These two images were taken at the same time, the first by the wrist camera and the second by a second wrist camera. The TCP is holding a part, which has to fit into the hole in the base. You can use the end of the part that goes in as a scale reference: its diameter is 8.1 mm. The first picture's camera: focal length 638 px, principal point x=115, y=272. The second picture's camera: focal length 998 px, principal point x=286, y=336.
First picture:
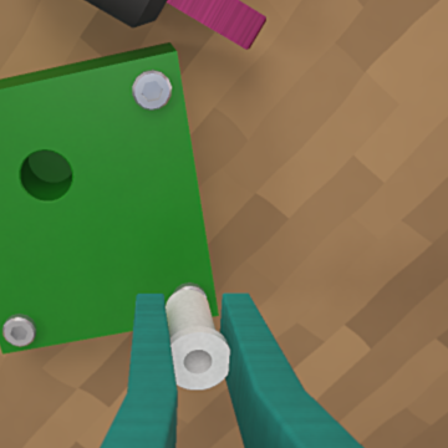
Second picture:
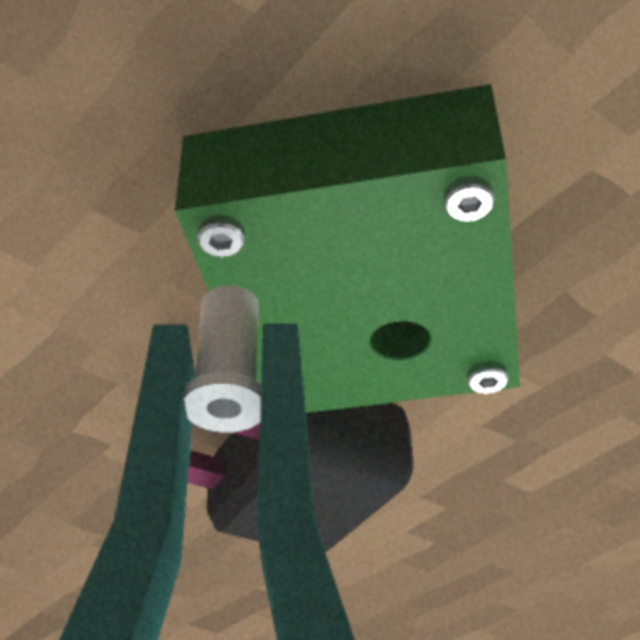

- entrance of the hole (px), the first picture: x=46, y=176
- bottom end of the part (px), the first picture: x=187, y=308
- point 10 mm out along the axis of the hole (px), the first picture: x=40, y=193
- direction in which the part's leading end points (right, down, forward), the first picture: [0.00, -0.42, 0.91]
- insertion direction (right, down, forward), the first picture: [0.00, -0.42, 0.91]
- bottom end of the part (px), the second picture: x=230, y=304
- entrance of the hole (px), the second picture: x=400, y=341
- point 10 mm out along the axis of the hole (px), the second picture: x=404, y=389
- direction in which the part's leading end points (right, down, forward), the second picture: [0.01, -0.78, 0.63]
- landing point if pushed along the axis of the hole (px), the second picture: x=233, y=247
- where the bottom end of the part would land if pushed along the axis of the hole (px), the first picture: x=181, y=282
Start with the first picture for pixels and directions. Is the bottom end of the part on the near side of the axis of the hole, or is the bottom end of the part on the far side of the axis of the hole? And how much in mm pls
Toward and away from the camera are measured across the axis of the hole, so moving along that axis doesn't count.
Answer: 22 mm to the far side
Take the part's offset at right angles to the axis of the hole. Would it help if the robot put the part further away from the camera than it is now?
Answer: No
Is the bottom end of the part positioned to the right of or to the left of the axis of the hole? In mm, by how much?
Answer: 27 mm right
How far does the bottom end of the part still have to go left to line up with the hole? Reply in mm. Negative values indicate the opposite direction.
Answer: 27
